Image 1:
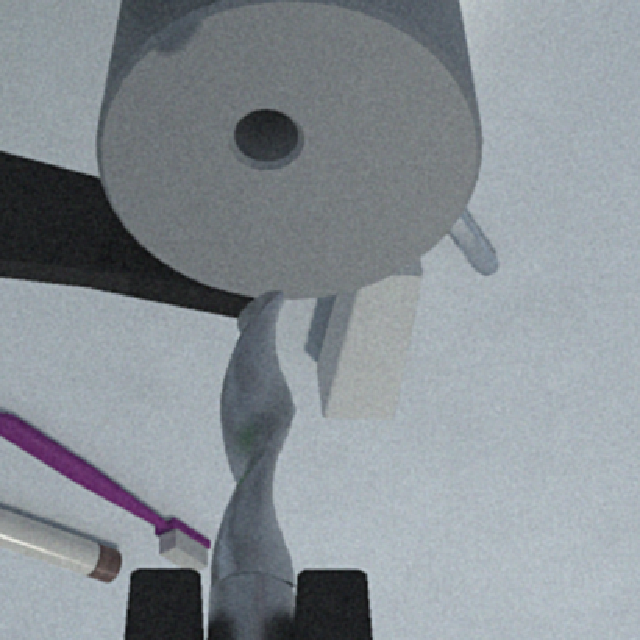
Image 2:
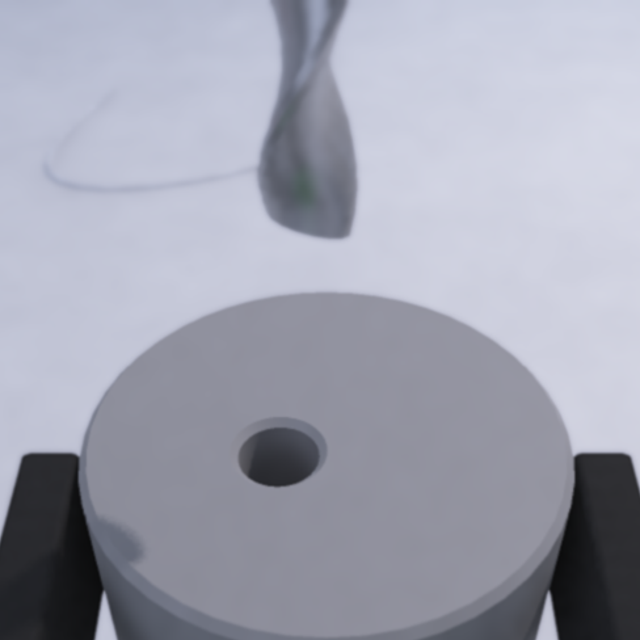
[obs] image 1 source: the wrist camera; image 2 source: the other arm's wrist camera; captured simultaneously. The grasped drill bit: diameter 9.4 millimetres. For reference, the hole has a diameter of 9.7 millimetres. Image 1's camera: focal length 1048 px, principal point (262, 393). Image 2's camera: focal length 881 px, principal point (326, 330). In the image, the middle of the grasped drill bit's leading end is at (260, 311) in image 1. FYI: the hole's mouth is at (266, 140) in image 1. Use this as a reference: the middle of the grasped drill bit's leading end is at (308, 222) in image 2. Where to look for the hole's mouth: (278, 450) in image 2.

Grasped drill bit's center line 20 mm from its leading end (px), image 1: (257, 431)
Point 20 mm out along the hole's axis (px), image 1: (263, 232)
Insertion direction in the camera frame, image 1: [0.02, -0.78, 0.62]
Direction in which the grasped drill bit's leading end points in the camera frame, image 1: [0.02, -0.78, 0.62]
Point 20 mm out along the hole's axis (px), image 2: (272, 315)
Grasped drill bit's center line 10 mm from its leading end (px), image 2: (306, 125)
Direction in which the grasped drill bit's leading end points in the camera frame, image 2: [0.00, 0.79, 0.61]
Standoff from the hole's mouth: 31.1 mm
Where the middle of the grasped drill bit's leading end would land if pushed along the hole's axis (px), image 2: (311, 450)
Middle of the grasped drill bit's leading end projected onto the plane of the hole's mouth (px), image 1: (265, 160)
